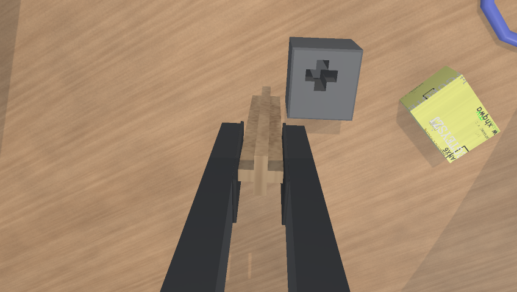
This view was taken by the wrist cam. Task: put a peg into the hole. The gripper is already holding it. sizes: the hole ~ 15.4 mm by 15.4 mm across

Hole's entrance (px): [321, 75]
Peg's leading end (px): [266, 99]
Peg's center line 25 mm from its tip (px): [264, 116]
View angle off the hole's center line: 17°
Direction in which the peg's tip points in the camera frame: [0.04, -0.41, 0.91]
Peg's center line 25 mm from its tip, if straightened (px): [265, 118]
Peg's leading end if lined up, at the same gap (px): [322, 77]
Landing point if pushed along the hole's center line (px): [266, 97]
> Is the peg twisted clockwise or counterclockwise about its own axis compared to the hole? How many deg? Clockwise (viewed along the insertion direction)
0°
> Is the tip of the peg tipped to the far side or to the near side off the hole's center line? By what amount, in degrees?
2° to the far side
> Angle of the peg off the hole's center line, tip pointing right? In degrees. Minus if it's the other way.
0
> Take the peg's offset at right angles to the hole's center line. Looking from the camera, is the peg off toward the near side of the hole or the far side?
Far side
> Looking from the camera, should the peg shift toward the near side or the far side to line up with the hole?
Near side
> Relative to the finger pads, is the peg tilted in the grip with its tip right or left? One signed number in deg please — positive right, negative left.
1
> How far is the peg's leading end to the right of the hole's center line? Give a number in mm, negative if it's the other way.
-28.5
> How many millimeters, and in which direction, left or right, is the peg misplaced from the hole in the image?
28.5 mm, left
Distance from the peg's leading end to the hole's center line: 28.9 mm
